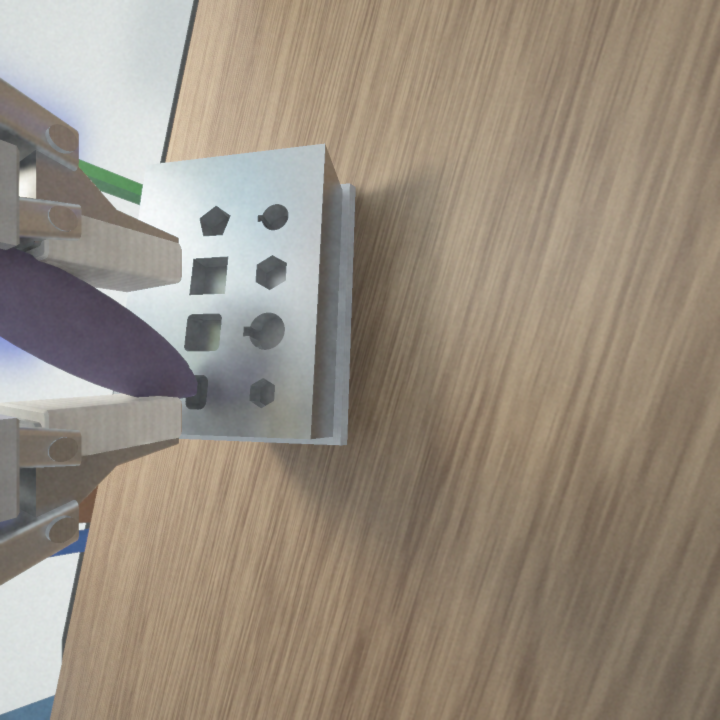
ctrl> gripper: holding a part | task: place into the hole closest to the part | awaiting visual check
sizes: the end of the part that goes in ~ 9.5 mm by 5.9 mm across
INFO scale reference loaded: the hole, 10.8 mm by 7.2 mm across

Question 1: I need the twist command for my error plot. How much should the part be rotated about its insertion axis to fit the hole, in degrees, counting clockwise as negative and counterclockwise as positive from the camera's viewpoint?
-14.4°

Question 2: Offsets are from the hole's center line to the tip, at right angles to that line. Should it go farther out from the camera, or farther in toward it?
Farther in toward the camera, 1.1 mm.

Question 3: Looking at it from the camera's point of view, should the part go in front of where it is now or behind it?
front

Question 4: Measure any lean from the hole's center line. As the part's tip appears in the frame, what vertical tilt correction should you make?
Tip tilted up

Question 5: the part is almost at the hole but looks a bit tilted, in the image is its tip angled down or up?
its tip is angled down.

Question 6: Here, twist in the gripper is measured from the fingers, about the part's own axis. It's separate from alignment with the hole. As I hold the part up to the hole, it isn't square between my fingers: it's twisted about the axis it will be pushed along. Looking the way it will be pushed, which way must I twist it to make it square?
Clockwise

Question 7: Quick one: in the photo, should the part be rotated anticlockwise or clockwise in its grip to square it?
It should be rotated clockwise in its grip.

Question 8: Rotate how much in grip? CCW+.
-16.4°

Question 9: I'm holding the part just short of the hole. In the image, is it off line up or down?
up

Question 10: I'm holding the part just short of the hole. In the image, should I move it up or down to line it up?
down

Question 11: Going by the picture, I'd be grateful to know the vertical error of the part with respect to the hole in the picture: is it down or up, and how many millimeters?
Up, 0.9 mm

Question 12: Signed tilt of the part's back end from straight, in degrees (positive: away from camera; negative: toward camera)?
+6.8°

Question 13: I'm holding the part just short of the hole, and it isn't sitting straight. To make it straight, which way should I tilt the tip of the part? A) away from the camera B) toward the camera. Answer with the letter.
A
